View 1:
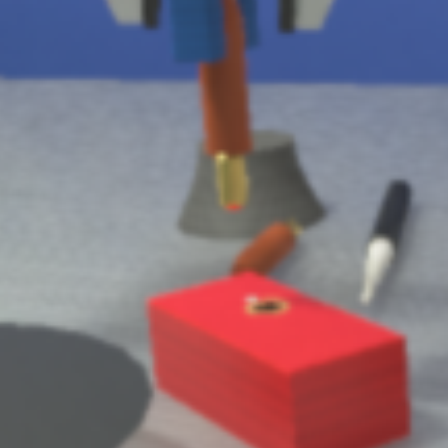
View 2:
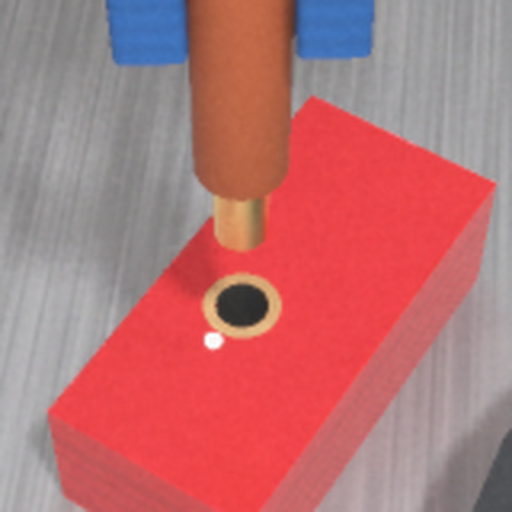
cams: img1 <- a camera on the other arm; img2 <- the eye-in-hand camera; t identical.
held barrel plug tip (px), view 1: [234, 206]
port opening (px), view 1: [267, 307]
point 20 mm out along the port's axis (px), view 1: [259, 209]
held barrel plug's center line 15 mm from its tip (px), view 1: [227, 130]
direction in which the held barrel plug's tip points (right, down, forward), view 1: [0.08, 0.95, 0.30]
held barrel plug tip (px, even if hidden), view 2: [241, 233]
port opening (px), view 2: [242, 305]
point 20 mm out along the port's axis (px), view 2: [241, 193]
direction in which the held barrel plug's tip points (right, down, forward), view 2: [0.01, 0.57, 0.82]
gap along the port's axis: 20.5 mm
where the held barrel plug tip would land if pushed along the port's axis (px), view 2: [242, 346]
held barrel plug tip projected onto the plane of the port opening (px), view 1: [242, 305]

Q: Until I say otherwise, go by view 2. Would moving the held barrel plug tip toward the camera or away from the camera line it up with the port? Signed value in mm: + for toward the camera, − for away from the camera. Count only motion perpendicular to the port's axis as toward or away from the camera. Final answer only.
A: -5.5

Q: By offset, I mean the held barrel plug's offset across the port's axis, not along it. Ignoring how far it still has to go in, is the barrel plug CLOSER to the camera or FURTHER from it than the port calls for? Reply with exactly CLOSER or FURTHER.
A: CLOSER

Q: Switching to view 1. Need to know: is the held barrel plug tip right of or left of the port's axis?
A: left

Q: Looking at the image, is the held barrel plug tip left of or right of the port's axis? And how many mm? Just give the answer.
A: left, 4.9 mm
